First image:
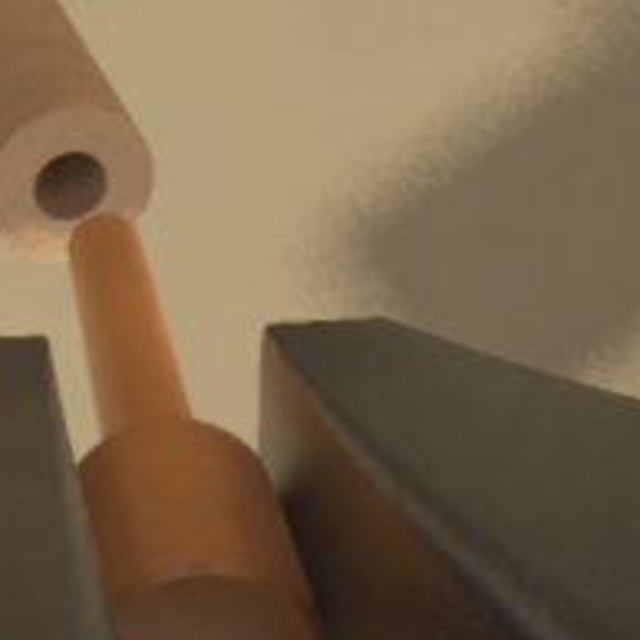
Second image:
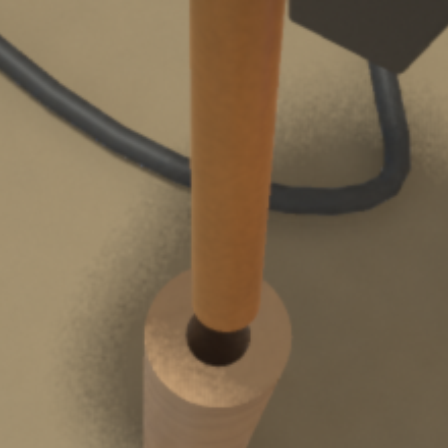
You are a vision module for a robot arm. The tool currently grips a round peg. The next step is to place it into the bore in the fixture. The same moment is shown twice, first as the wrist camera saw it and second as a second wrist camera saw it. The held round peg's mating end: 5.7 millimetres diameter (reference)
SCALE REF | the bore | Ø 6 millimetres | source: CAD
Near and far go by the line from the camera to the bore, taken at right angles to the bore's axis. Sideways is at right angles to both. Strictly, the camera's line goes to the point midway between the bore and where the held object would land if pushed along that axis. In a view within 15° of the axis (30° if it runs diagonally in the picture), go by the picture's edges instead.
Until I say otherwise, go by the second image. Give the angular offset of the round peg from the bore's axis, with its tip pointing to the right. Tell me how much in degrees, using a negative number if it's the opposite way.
6
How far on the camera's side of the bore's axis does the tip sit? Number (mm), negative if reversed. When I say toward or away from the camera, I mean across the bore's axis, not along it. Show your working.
The second image: tip at (226, 302), bore at (218, 335)
The first image: tip at (104, 249), bore at (70, 186)
Let g be the gap along the axis, d the offset away from the second image's camera, and s the offset to the right in the second image
s ≈ 0.0 mm
In the second image it looks 2.8 mm out along the axis: 0.27 g + 0.96 d = 2.8
In the first image it looks 5.3 mm out along the axis: 0.52 g - 0.86 d + 0.06 s = 5.3
Solving: g = 10.2 mm, d = 0.0 mm
Final answer: 0.0
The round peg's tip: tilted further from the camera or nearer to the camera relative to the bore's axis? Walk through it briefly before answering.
Tip at (226, 302)
30 mm back along its center line: (235, 42)
If it were straight, that would be at (260, 156)
The difference has a component of 113.8 px further from the camera
At about 15.61 px/mm, that's 113.8 / 15.61 = 7.3 mm
Its back end leans asin(7.3 / 30) = 14° that way, so its tip points nearer to the camera
Final answer: Nearer
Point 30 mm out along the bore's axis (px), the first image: (180, 390)
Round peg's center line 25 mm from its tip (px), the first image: (134, 375)
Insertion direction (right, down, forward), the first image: [-0.16, -0.61, 0.78]
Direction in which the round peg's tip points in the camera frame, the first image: [0.04, -0.46, 0.89]
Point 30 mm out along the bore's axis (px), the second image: (245, 219)
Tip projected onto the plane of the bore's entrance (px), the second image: (218, 334)
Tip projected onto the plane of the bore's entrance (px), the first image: (70, 185)
